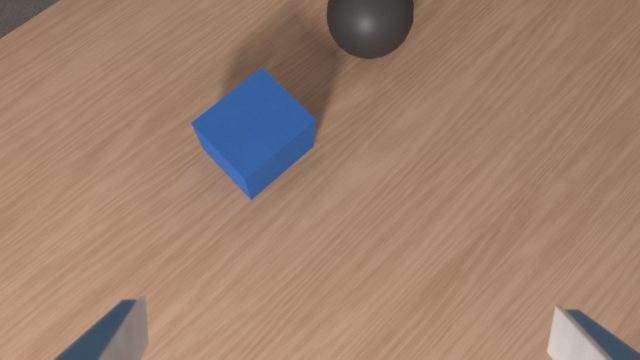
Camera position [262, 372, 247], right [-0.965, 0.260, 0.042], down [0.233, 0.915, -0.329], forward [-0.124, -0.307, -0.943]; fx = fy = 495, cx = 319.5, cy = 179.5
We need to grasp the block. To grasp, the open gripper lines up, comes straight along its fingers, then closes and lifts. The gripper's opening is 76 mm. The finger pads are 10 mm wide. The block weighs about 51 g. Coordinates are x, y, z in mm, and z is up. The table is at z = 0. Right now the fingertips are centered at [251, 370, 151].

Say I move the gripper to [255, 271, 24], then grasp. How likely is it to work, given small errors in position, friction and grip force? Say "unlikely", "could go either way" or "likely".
could go either way
